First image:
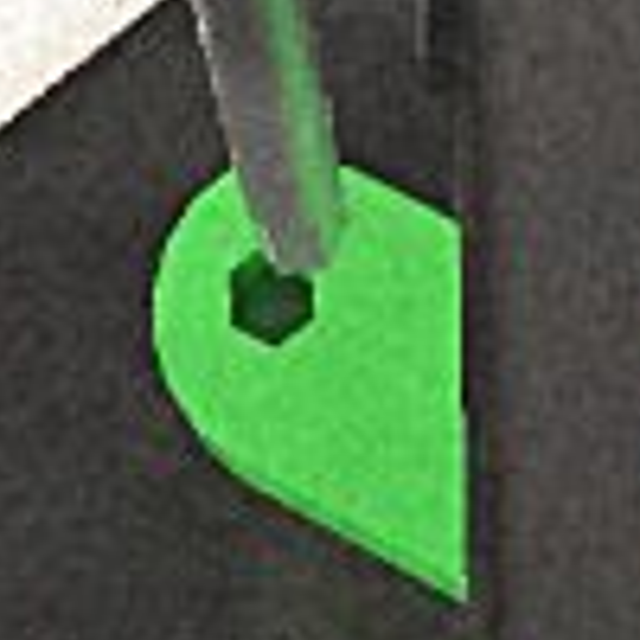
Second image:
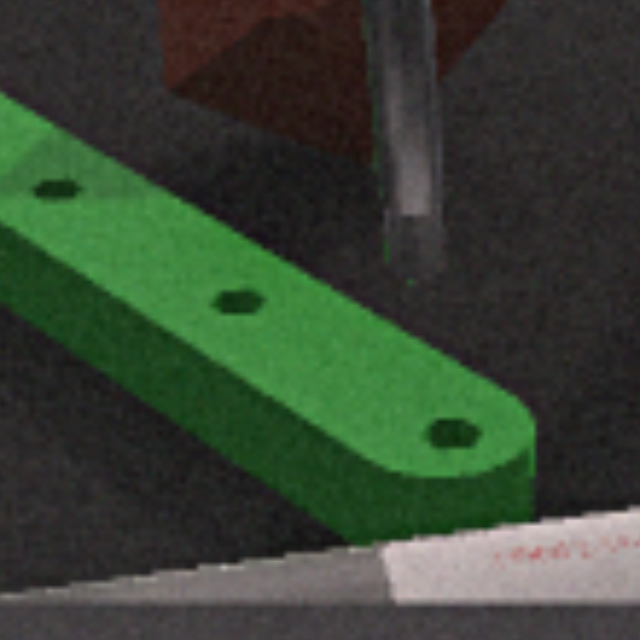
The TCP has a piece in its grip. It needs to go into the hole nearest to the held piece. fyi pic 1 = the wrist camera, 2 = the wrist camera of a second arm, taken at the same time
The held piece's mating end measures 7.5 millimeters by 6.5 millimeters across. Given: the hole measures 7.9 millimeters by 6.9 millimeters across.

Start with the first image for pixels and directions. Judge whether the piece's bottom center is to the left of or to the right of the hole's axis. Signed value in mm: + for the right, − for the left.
+4.1

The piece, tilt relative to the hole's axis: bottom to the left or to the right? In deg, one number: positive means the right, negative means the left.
0

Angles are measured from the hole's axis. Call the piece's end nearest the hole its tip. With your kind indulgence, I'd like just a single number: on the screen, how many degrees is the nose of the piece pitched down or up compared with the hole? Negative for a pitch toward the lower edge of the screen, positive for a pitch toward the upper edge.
-8°

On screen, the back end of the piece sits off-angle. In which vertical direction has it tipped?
Up

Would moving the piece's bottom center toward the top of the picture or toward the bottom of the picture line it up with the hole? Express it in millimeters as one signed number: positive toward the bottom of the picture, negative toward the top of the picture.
+0.4
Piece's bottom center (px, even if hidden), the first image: (301, 228)
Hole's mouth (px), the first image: (271, 294)
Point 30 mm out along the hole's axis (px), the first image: (238, 213)
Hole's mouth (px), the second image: (451, 433)
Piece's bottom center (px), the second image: (417, 267)
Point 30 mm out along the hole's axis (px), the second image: (449, 215)
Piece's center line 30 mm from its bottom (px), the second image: (399, 46)
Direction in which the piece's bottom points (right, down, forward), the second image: [0.00, 0.77, 0.64]
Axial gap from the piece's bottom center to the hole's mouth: 22.5 mm
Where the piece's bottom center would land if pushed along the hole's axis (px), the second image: (419, 428)
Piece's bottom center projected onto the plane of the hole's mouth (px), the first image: (320, 288)
